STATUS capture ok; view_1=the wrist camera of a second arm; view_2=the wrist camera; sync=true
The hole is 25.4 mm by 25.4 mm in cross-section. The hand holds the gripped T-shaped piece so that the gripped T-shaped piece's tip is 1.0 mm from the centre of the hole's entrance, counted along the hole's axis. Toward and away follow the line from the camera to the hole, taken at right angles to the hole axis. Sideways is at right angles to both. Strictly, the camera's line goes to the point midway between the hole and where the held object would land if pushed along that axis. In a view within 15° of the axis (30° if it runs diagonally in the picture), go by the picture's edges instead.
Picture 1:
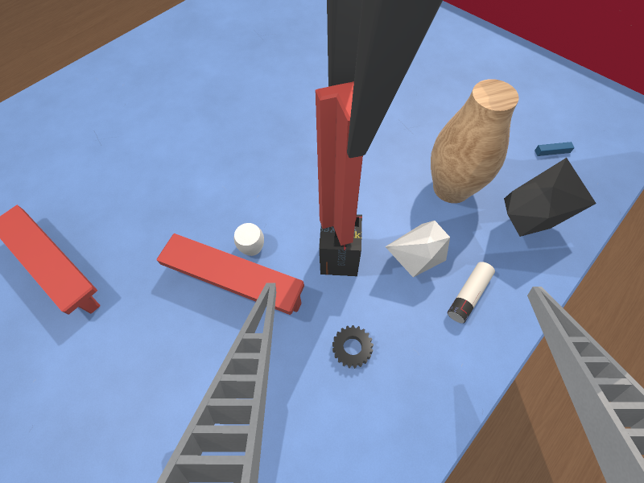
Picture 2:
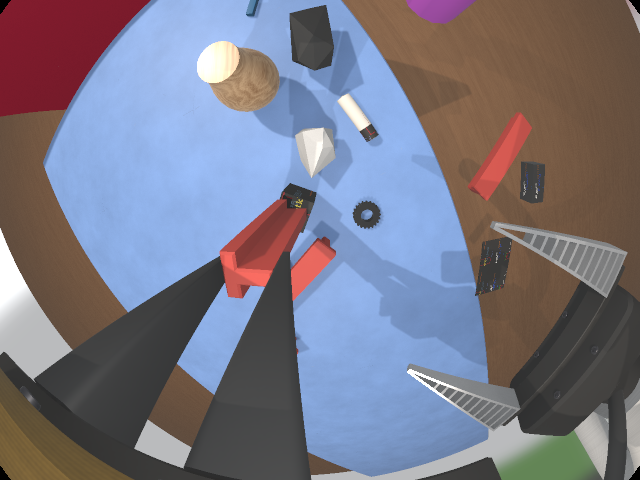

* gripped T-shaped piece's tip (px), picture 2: [292, 213]
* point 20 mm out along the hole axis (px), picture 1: [341, 216]
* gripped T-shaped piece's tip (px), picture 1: [341, 230]
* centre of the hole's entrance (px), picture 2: [292, 212]
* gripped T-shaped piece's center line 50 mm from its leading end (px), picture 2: [278, 232]
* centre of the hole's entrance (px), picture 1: [341, 231]
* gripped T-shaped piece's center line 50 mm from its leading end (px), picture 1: [343, 185]
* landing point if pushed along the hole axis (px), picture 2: [292, 212]
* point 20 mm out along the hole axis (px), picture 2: [289, 219]
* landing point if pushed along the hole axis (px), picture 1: [341, 231]

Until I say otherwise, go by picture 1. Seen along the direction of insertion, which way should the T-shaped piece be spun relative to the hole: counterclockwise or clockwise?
It should be spun clockwise.

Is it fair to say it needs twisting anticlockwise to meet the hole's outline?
No

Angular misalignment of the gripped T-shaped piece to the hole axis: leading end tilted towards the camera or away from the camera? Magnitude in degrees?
towards, 3 degrees
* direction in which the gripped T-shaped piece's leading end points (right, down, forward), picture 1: [0.01, 0.51, 0.86]
